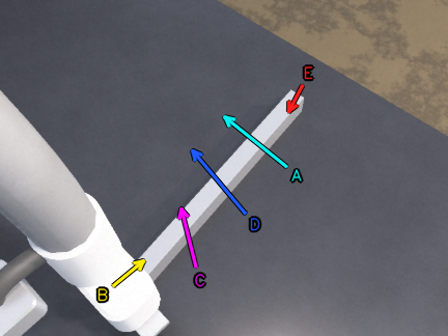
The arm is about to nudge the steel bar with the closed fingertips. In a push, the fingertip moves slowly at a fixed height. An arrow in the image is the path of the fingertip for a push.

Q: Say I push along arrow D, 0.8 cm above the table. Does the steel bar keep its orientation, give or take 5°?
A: No.
